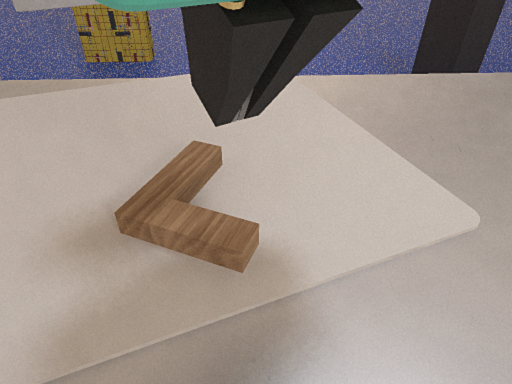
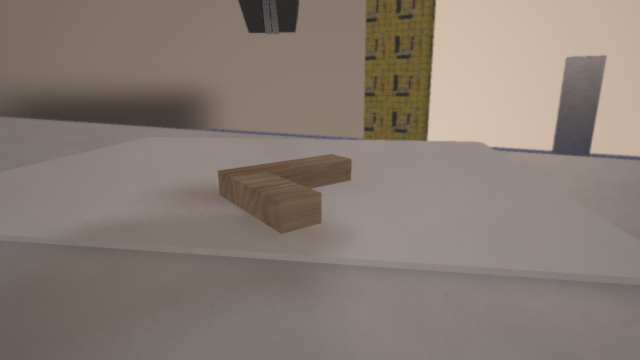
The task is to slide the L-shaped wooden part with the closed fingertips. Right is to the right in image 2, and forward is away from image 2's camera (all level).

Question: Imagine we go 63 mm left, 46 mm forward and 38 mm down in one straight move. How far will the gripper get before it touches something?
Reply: All the way
